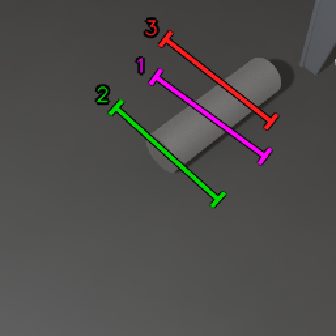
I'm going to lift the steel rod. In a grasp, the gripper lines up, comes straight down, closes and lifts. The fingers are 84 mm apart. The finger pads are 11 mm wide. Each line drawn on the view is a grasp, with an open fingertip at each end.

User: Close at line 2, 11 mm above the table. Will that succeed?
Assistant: Yes.
